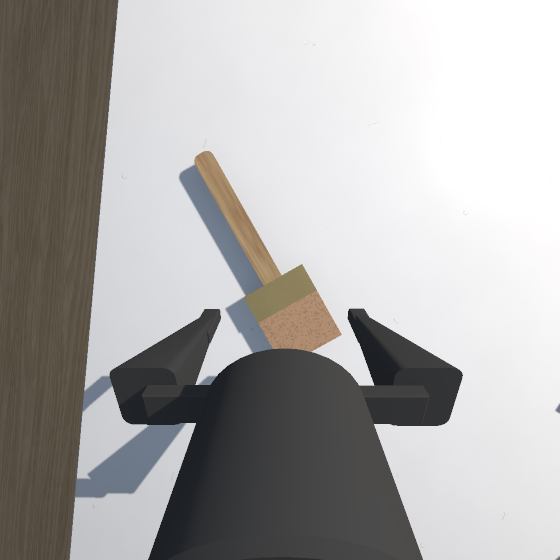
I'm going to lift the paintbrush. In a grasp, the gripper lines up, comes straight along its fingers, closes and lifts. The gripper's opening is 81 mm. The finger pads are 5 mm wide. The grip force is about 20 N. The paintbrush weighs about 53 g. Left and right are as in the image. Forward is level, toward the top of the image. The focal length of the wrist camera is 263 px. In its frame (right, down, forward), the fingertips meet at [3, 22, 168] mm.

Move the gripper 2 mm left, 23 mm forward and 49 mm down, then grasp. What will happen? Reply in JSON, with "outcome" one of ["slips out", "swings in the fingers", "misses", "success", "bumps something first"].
{"outcome": "misses"}
